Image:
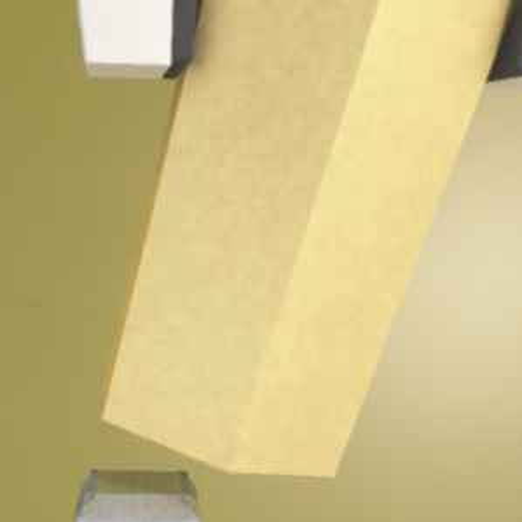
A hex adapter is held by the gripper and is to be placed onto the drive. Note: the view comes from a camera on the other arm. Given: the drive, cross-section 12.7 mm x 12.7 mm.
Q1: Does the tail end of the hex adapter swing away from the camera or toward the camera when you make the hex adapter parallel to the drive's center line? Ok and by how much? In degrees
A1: away, 3 deg
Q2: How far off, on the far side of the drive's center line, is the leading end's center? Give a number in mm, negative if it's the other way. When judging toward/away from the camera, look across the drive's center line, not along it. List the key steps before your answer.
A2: Leading end at (212, 431), drive at (138, 481)
Gap along the axis ≈ 4.8 mm
Pushed straight on, it lands at (210, 476)
Its miss has a component of 6.8 px away from the camera
Scale that way ≈ 2.61 px/mm
Offset = 6.8 / 2.61 = 2.6 mm
Final answer: +2.6
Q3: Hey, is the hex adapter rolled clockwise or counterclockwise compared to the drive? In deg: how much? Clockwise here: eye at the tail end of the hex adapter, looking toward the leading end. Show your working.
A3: Across its leading end, its midline runs from (102, 403) to (318, 458)
Matched to the drive, that would run from (102, 402) to (319, 459)
So it's rolled about 2° counterclockwise
Final answer: counterclockwise, 2 deg
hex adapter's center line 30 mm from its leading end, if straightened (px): (228, 96)
